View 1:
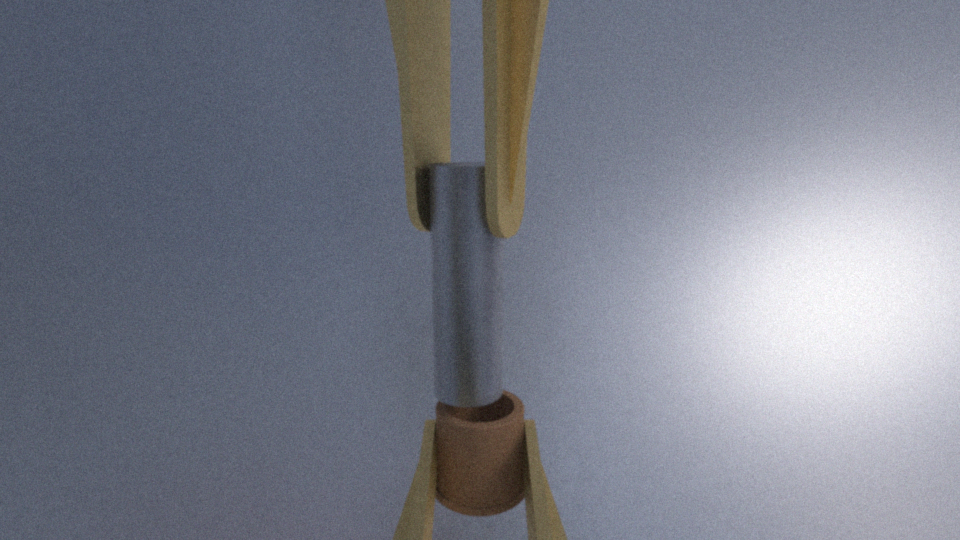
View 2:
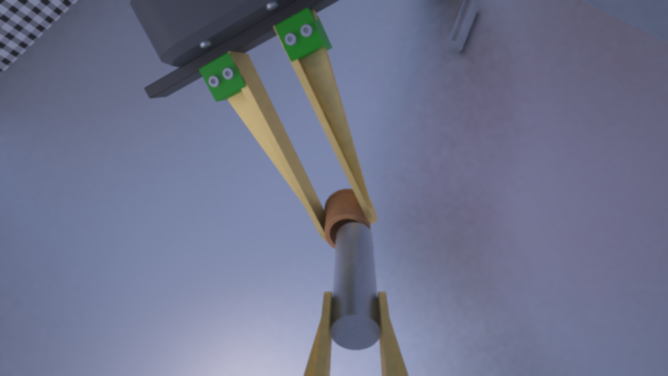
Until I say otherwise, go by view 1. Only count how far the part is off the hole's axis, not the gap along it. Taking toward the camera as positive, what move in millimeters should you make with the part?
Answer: 1.2 mm
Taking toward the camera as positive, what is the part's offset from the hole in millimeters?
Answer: -1.2 mm
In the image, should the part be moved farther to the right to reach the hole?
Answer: Yes
